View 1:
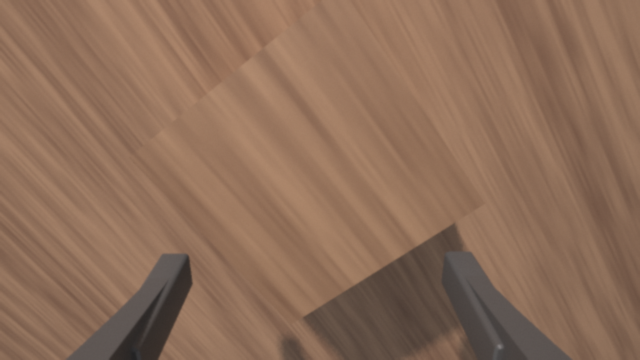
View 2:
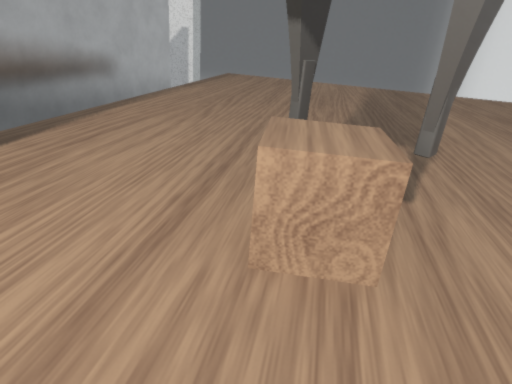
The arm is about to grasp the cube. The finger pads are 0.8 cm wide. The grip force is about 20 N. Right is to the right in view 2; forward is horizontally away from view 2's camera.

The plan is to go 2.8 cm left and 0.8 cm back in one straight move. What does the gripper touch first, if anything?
The cube
